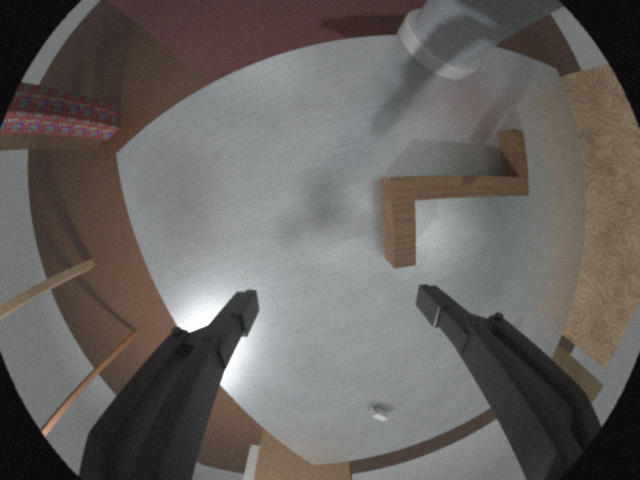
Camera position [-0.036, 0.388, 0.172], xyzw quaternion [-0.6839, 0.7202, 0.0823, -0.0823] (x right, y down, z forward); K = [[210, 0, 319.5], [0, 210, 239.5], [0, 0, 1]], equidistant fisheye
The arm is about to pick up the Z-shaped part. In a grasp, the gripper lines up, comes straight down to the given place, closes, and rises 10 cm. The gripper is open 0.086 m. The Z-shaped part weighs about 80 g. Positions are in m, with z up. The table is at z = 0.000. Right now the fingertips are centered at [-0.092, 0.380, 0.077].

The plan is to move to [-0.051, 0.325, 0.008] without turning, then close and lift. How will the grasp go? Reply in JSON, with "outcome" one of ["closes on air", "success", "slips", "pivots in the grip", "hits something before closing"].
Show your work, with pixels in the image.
Open fingertips: [345, 206] and [441, 208]
Their height above the table: 0.008 m
Way in: clear.
The fingers overlap it by 0.018 m from their tips.
Width at the pads: 0.018 m
Once gripped, the pads press on it head-on.
Weight: about 80 g
Center of mass: [469, 186], 0.078 m horizontally from the middle of where it's gripped
The pads can hold that.
Answer: {"outcome": "success"}

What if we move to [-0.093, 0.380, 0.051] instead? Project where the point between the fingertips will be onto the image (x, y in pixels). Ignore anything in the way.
[336, 281]

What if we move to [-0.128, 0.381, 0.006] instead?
[332, 296]

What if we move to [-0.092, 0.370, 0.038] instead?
[349, 271]

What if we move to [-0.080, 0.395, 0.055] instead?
[311, 265]

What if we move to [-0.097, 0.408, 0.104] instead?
[279, 344]

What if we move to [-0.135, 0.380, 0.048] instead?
[337, 331]

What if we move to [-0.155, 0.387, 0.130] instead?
[334, 448]

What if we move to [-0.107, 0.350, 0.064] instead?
[386, 307]
